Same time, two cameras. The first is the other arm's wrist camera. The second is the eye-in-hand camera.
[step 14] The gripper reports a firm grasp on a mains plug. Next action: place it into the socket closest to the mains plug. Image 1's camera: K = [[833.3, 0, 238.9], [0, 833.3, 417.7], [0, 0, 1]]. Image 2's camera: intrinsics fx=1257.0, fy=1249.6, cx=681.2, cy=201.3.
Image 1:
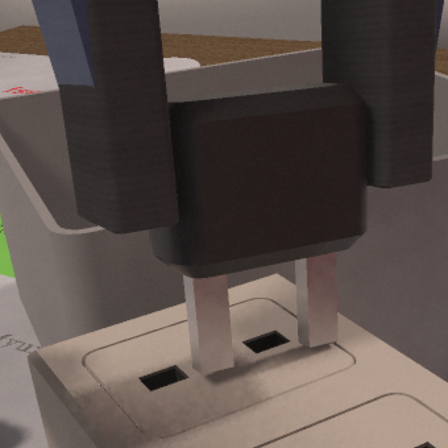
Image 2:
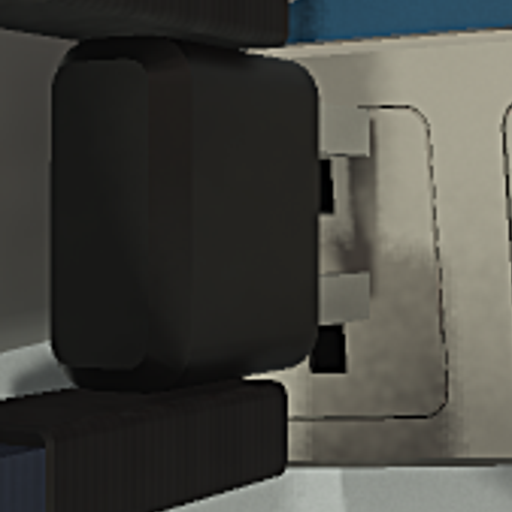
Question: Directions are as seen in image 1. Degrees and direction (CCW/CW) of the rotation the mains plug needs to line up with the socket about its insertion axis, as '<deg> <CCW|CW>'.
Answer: 3 CCW
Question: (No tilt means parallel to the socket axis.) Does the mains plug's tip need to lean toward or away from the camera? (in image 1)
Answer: It needs to lean away from the camera.
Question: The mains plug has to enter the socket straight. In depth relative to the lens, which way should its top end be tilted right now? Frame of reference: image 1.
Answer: Toward the lens
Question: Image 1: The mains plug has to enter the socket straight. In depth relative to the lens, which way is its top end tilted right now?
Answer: Away from the lens
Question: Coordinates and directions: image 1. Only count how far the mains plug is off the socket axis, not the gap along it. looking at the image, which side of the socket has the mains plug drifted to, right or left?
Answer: right
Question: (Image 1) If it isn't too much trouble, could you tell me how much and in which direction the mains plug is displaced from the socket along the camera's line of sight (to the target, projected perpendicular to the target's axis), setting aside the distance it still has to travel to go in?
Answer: 2.6 mm toward the camera
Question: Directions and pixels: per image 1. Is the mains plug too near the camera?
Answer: Yes
